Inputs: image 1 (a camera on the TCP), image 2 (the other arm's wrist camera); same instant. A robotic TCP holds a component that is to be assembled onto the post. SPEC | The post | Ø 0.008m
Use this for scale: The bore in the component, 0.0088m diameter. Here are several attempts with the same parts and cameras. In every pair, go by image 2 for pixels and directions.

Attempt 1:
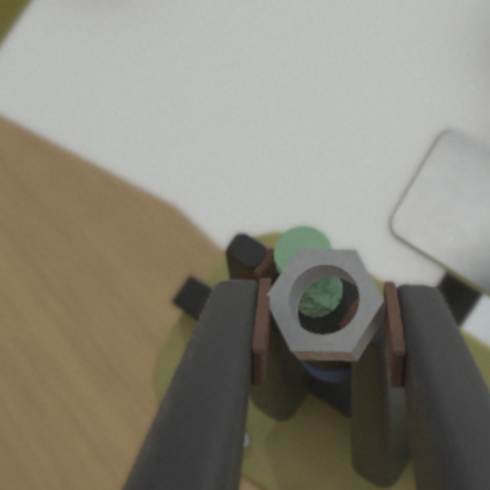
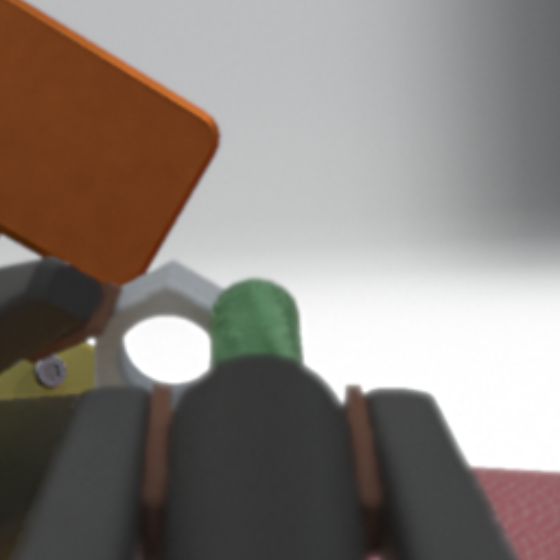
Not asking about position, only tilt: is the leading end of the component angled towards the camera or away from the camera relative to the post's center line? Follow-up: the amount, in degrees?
towards, 2°
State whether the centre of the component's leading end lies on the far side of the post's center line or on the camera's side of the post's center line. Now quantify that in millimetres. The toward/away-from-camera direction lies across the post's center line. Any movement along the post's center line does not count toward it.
far side, 4.7 mm
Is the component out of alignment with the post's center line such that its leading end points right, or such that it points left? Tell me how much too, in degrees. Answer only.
left, 3°
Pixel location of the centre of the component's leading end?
(167,364)
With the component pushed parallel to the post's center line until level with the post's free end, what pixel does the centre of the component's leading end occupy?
(167,366)

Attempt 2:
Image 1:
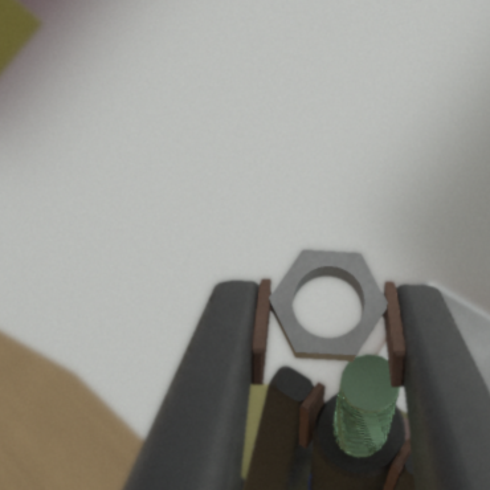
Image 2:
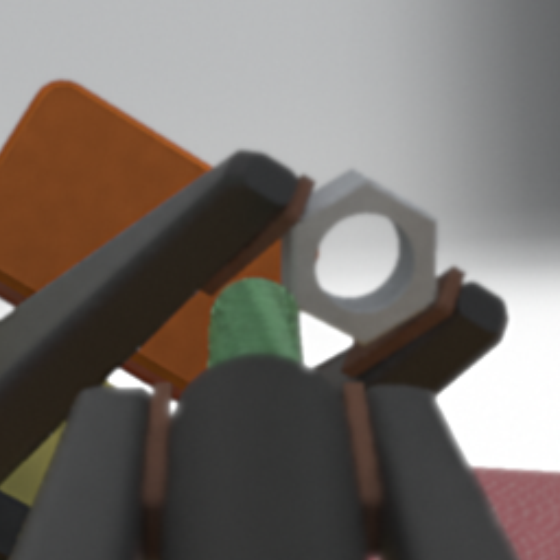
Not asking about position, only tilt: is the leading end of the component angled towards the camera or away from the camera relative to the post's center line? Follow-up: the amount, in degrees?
towards, 9°
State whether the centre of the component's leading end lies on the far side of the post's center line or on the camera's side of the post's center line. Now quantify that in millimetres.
camera's side, 3.2 mm
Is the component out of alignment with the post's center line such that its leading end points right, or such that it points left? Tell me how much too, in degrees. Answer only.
right, 8°
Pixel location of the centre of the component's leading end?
(365,263)
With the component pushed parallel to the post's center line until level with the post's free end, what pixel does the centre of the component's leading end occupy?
(366,269)

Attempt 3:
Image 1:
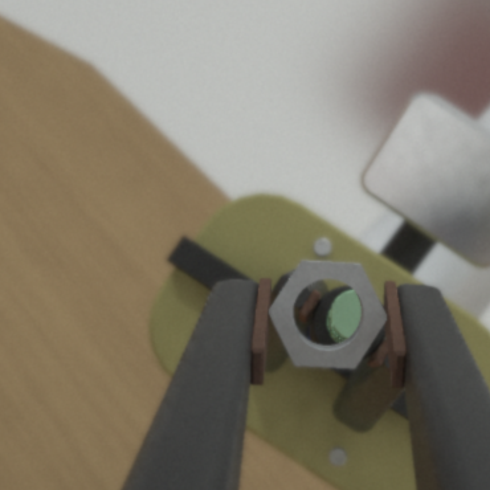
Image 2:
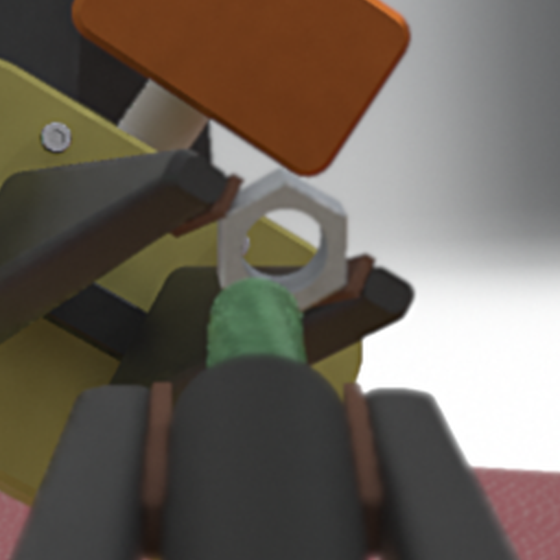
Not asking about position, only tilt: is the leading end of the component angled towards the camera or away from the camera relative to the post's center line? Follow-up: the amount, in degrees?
towards, 6°
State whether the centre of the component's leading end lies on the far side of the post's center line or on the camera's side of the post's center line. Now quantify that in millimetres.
far side, 4.0 mm
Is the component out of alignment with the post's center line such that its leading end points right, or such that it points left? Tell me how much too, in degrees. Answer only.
right, 4°
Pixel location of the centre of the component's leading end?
(285,252)
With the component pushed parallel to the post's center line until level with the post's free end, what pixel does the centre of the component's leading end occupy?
(294,358)
